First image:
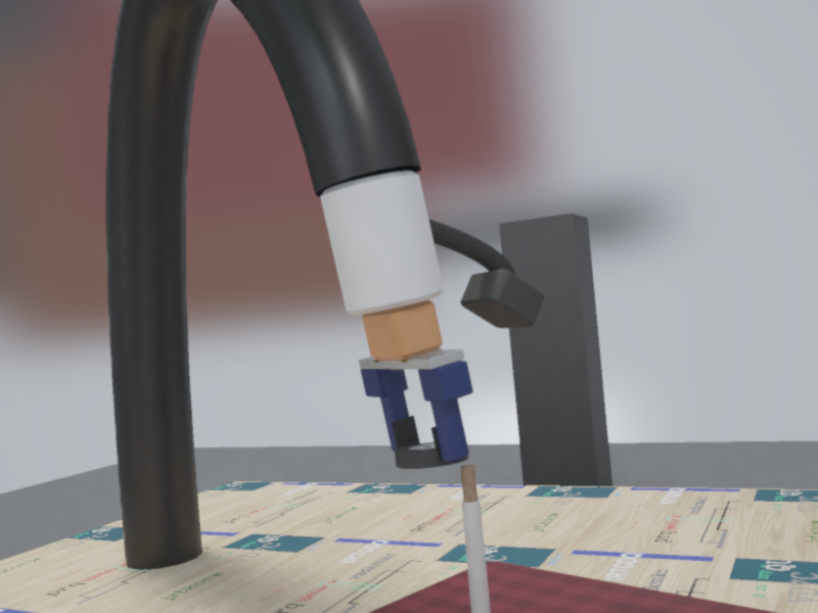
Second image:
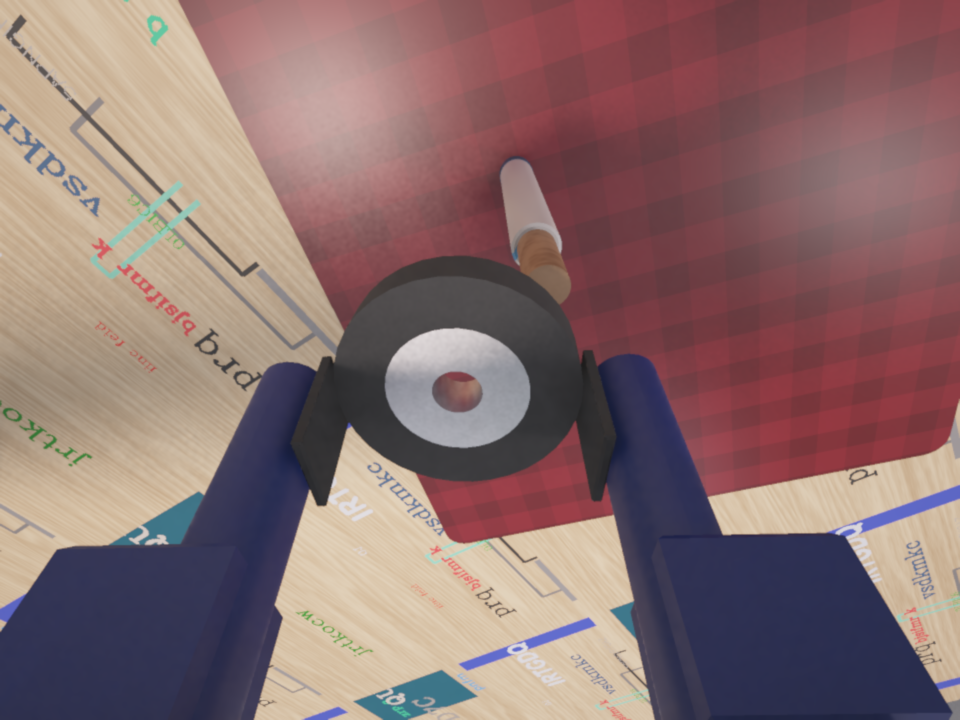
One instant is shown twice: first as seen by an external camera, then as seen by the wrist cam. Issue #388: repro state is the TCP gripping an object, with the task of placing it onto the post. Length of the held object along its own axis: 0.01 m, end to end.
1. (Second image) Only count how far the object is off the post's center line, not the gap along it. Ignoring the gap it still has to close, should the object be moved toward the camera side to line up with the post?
Yes
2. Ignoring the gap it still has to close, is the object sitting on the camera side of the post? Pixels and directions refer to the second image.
No
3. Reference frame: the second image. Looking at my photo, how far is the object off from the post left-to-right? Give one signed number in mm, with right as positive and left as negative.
-18 mm
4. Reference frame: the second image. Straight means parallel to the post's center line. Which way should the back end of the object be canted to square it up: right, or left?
It should be canted right.
